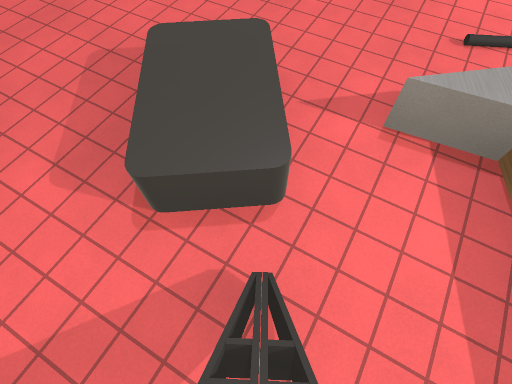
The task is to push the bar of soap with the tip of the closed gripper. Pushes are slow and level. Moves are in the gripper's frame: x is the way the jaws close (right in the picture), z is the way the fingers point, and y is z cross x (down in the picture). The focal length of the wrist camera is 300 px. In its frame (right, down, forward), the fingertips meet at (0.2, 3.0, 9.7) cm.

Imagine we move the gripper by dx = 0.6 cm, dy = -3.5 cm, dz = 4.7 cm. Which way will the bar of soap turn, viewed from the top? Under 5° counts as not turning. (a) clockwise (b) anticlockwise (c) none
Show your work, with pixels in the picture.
The push goes from (261, 285) to (281, 144).
In the picture, it goes mostly up.
The center of mass is at (213, 106). Projected to the push's height, it's at (215, 118).
The push's line passes right of the center of mass.
Pushing up, right of the center of mass, turns it counterclockwise.
Answer: b
